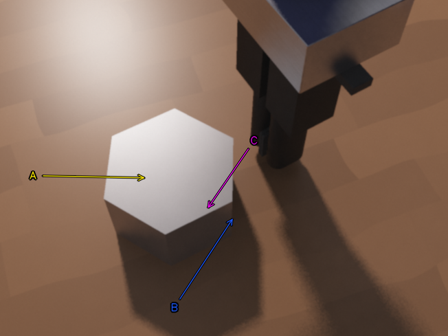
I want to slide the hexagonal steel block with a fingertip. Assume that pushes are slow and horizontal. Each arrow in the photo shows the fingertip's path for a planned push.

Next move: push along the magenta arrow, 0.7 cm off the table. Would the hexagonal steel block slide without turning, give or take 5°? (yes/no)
no
